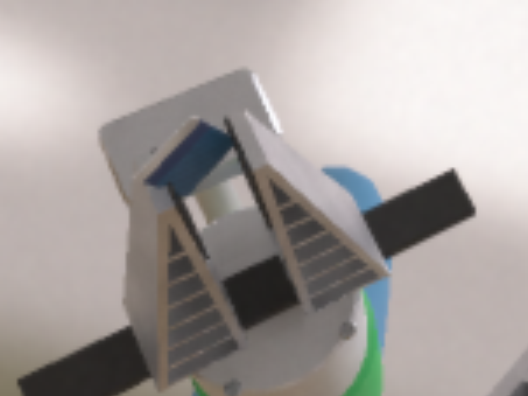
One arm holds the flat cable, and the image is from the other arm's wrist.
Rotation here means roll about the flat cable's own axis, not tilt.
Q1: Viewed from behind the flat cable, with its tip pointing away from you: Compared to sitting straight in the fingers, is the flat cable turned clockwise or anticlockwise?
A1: Clockwise
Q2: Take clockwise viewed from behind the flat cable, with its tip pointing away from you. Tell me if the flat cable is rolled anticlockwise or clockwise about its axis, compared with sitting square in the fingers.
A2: Clockwise
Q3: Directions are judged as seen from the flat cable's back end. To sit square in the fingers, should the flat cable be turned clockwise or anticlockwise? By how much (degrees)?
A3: 20° anticlockwise
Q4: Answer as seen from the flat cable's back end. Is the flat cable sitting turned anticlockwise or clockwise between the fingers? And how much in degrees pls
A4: 20° clockwise
